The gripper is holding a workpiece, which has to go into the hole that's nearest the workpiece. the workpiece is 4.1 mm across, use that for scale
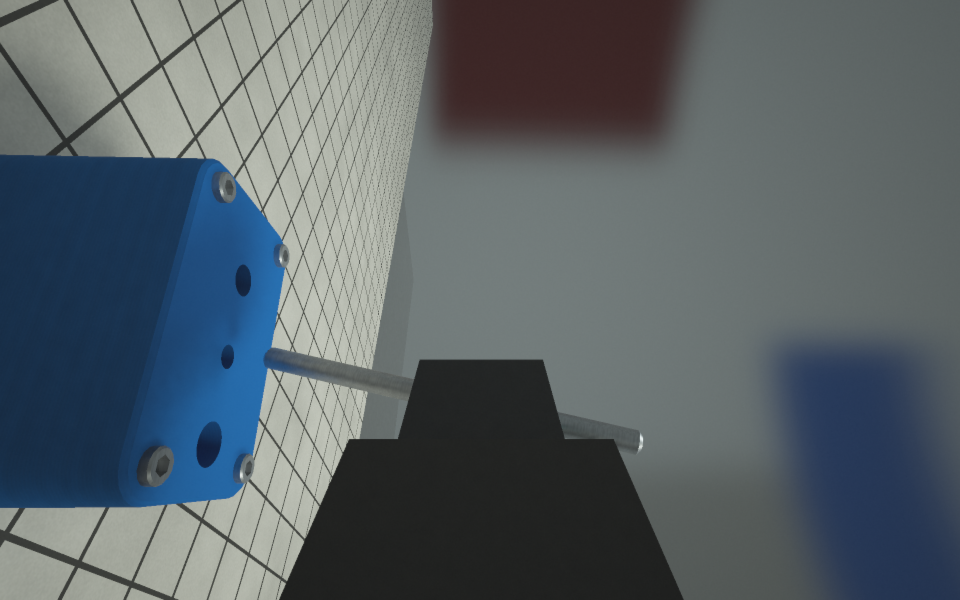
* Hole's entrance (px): (227,356)
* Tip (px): (267,357)
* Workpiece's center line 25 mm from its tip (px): (391,385)
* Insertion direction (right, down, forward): [-1.00, -0.01, -0.03]
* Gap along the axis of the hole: 0.0075 m
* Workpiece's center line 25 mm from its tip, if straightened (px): (399,357)
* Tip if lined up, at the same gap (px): (267,357)
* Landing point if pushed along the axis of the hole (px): (227,356)

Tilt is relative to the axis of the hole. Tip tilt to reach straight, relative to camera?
9° toward the camera.

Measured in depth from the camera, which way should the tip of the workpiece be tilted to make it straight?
Toward the camera

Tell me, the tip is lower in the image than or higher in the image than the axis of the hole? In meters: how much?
0.0000 m

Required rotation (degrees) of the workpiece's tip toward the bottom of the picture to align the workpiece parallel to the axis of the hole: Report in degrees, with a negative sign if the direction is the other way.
+12
